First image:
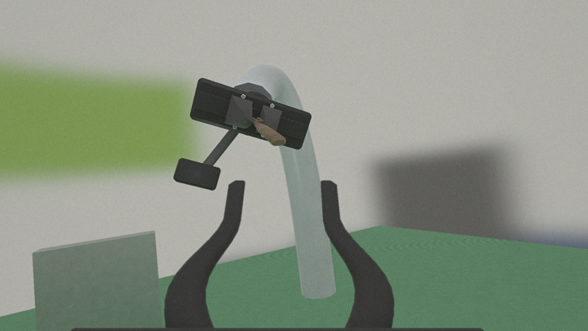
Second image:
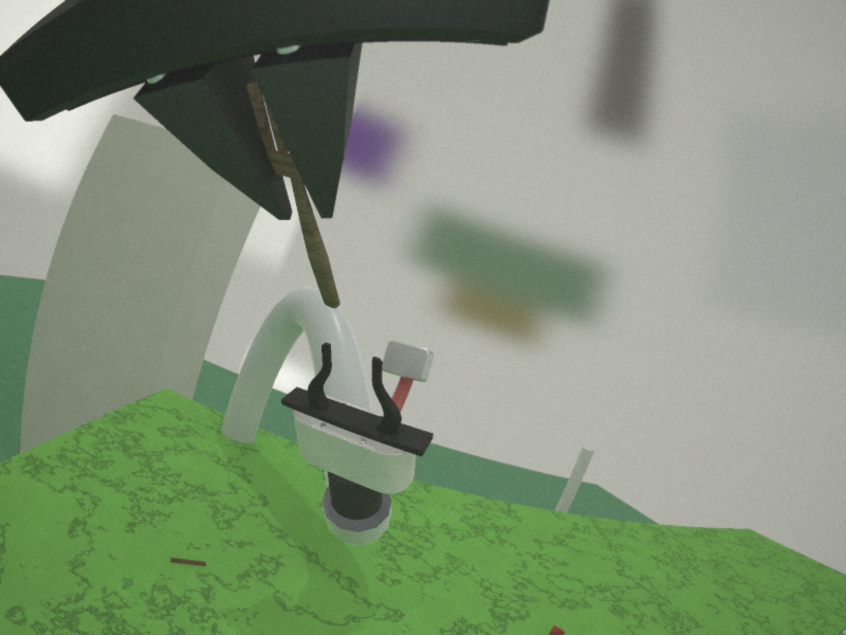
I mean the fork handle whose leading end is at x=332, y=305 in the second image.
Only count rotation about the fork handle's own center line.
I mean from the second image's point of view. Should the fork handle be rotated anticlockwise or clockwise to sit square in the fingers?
anticlockwise
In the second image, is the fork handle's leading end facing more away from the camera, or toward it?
away
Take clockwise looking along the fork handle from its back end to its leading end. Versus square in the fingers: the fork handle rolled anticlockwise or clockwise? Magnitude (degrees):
clockwise, 19°
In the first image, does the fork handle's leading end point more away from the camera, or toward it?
toward
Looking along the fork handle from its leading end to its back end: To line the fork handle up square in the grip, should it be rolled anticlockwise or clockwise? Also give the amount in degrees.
clockwise, 19°
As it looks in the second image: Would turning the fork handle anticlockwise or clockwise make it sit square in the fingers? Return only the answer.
anticlockwise
